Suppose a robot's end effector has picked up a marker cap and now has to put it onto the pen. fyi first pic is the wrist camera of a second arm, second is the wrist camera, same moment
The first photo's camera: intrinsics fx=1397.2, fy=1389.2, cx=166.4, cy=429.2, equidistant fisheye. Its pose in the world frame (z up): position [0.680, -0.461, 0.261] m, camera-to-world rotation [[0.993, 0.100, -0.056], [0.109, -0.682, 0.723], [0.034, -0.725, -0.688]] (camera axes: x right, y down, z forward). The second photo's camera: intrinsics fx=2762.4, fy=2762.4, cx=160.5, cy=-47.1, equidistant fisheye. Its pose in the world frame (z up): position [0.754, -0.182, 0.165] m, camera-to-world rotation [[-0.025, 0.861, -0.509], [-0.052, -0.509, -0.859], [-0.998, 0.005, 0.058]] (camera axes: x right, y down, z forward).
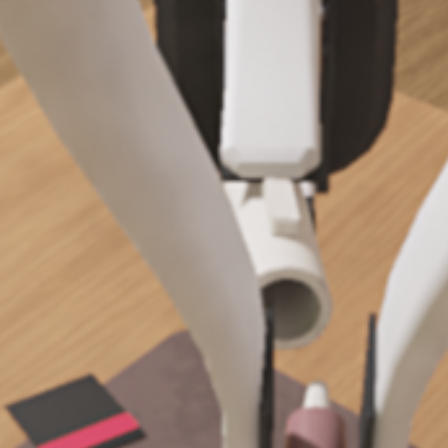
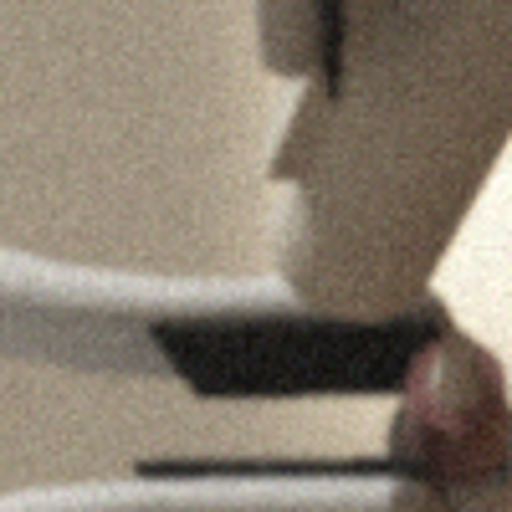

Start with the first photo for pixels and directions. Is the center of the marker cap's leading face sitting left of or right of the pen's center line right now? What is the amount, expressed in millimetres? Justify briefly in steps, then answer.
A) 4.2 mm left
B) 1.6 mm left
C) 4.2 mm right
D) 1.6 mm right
Leading end at (285, 309), pen at (318, 387)
Gap along the axis ≈ 5.2 mm
Pushed straight on, it lands at (283, 339)
Its miss has a component of 37.5 px left
Scale that way ≈ 8.95 px/mm
Offset = 37.5 / 8.95 = 4.2 mm
So: A
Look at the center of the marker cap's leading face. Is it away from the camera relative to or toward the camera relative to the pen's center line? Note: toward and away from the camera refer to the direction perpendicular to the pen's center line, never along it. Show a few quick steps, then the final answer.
The first photo: leading end at (285, 309), pen at (318, 387)
The second photo: leading end at (351, 247), pen at (459, 346)
Let g be the gap along the axis, d the offset away from the first photo's camera, and s the offset to the right in the first photo
s ≈ -4.2 mm
In the first photo it looks 8.6 mm out along the axis: 0.68 g - 0.73 d - 0.01 s = 8.6
In the second photo it looks -6.8 mm across the axis (right is positive): 1.0 d = -6.8
Solving: g = 5.3 mm, d = -6.8 mm
So: Toward
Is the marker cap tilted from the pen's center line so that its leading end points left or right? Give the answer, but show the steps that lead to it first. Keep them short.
Leading end at (285, 309)
30 mm back along its center line: (268, 215)
If it were straight, that would be at (296, 162)
The difference has a component of 25.6 px left
At about 7.64 px/mm, that's 25.6 / 7.64 = 3.4 mm
Its tail end leans asin(3.4 / 30) = 7° that way, so its leading end points right
So: Right
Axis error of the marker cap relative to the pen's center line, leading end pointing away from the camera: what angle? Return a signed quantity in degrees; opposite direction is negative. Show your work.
Leading end at (285, 309)
30 mm back along its center line: (268, 215)
If it were straight, that would be at (296, 162)
The difference has a component of 49.1 px away from the camera
At about 6.2 px/mm, that's 49.1 / 6.2 = 7.9 mm
Its tail end leans asin(7.9 / 30) = 15° that way, so its leading end points toward the camera
So: -15
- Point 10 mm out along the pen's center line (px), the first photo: (321, 329)
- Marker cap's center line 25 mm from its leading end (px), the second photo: (465, 19)
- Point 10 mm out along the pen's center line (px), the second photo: (461, 281)
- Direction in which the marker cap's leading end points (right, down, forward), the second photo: [-0.19, 0.58, 0.79]
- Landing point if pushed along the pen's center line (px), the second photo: (352, 281)
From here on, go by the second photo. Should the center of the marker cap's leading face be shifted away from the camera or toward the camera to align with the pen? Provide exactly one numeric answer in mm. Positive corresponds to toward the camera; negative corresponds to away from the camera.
4.5
